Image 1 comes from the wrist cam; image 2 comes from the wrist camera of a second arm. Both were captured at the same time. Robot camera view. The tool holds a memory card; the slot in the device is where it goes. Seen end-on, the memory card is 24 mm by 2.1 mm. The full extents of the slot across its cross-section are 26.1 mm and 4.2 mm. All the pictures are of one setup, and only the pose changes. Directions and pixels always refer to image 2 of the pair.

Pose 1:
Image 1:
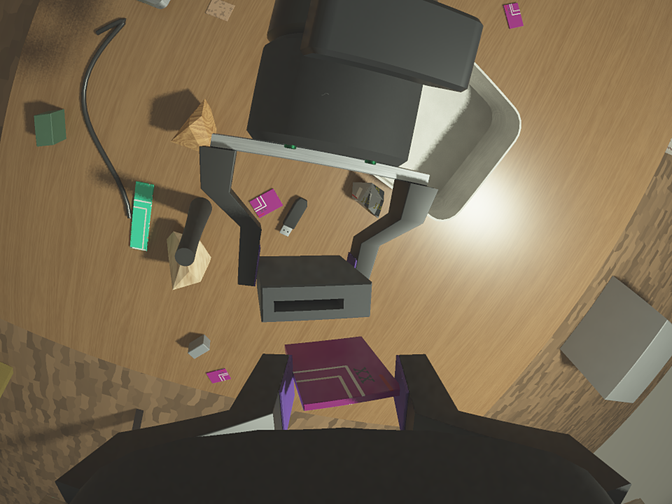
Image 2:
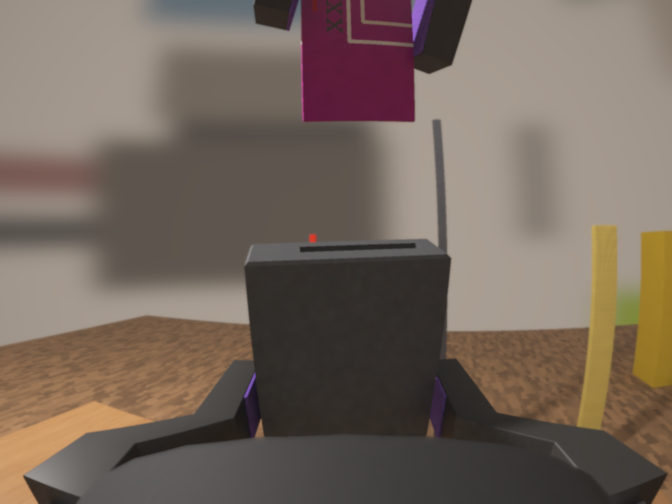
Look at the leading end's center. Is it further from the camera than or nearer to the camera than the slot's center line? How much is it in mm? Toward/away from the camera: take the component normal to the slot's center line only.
further, 3.1 mm

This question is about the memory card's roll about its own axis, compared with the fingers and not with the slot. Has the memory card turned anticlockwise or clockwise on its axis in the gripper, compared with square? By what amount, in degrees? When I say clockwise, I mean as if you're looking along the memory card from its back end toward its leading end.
0°

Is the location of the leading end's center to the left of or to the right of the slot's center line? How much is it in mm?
left, 0.4 mm

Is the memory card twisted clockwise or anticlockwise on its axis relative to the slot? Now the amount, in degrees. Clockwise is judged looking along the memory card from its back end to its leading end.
anticlockwise, 2°

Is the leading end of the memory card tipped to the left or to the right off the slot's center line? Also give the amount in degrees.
right, 1°
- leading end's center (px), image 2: x=360, y=121
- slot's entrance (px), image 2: x=360, y=247

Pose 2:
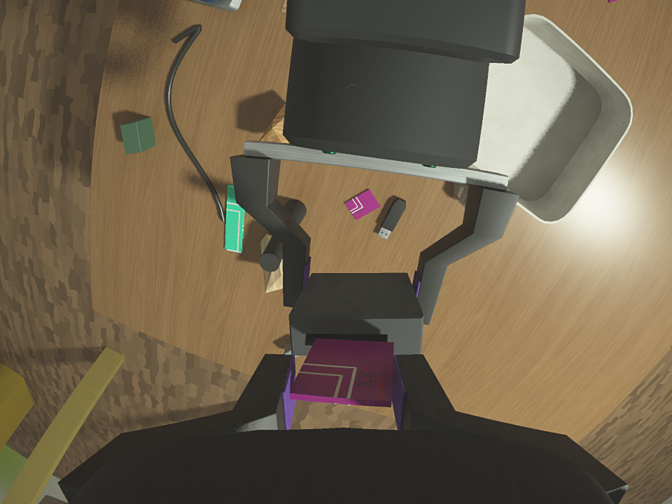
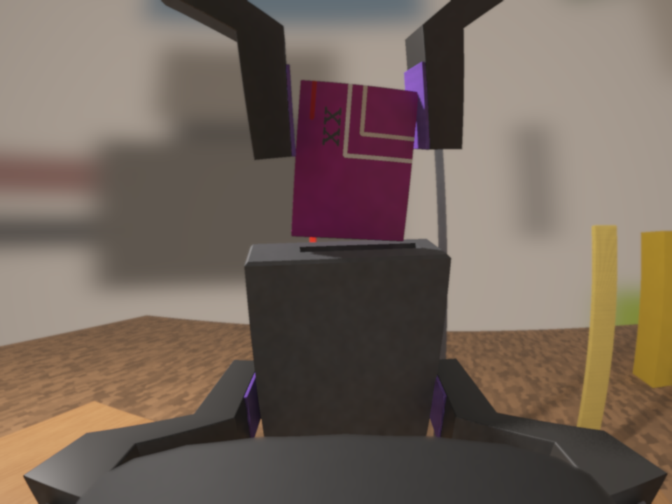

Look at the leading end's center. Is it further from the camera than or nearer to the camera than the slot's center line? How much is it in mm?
nearer, 0.5 mm

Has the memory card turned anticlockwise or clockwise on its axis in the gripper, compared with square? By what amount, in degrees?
0°

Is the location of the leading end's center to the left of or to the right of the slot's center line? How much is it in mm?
left, 2.8 mm

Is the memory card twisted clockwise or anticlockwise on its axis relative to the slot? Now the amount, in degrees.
clockwise, 1°

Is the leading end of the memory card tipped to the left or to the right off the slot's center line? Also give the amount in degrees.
left, 4°
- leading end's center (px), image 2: x=347, y=238
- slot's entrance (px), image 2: x=360, y=247

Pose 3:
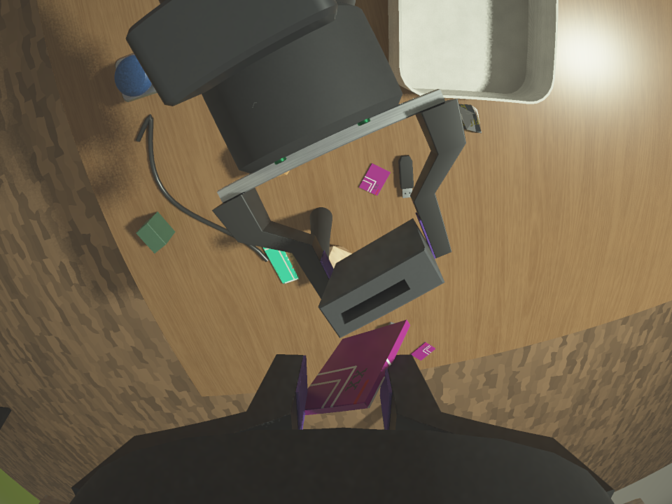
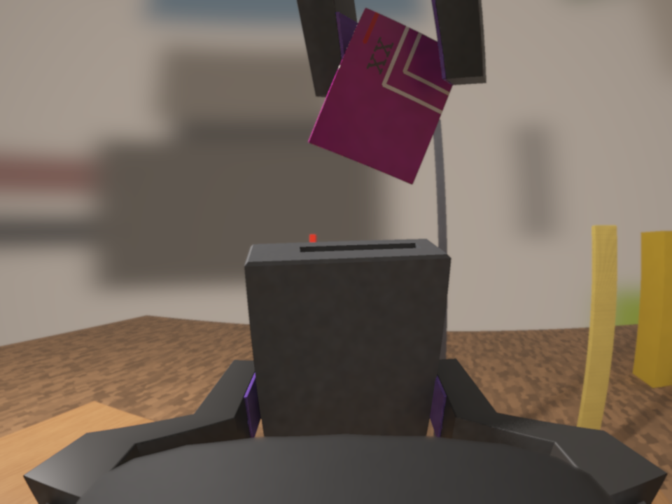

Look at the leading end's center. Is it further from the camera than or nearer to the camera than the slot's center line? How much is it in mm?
further, 2.2 mm

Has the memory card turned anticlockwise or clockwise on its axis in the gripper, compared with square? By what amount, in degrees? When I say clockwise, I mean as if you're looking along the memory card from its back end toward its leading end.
anticlockwise, 35°

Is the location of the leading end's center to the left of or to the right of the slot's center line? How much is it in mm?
left, 0.1 mm

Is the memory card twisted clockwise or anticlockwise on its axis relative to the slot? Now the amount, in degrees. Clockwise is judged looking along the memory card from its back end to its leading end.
0°

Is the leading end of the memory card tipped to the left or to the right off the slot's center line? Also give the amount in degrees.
left, 21°
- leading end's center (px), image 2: x=361, y=163
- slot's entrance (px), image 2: x=360, y=247
